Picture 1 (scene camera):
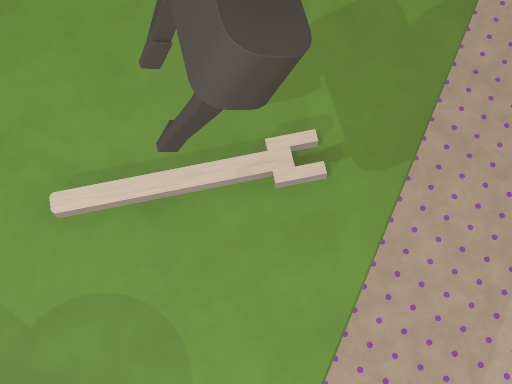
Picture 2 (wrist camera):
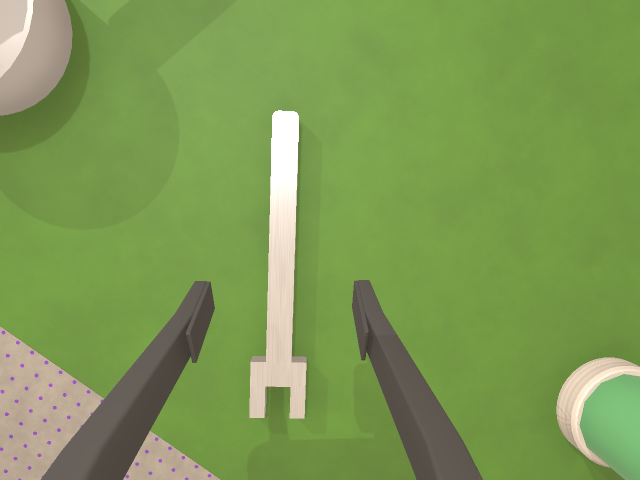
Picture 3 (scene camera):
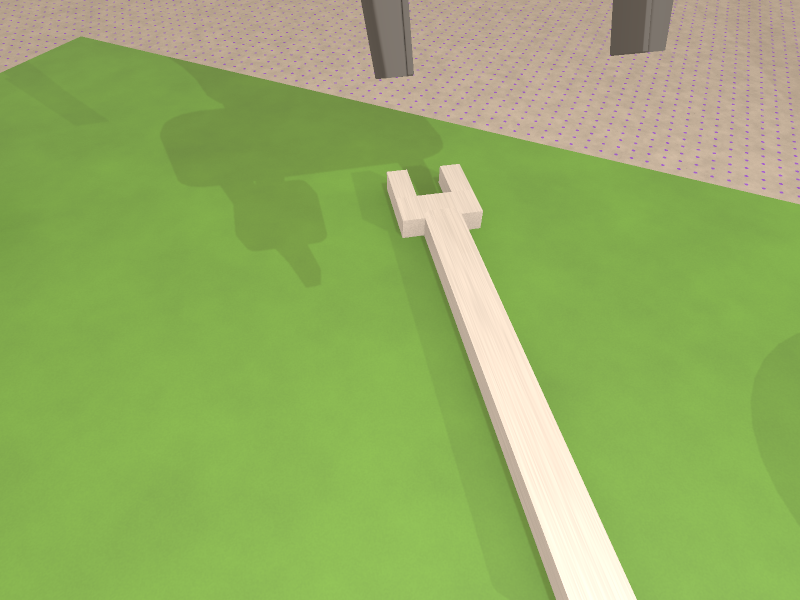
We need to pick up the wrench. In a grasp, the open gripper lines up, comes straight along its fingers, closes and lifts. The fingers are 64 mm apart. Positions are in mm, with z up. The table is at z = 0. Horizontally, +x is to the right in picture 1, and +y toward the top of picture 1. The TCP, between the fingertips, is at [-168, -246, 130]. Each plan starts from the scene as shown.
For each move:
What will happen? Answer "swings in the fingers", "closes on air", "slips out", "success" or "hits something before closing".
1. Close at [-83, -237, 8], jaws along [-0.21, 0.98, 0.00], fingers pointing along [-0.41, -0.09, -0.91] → swings in the fingers
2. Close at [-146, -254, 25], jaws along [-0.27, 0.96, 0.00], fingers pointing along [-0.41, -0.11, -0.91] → closes on air
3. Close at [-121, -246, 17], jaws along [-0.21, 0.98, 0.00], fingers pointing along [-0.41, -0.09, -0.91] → closes on air
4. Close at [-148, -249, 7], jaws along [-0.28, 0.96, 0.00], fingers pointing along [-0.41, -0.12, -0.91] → success
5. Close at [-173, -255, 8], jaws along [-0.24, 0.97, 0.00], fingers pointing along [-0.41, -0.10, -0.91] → success
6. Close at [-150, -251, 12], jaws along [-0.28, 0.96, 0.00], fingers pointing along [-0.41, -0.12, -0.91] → success
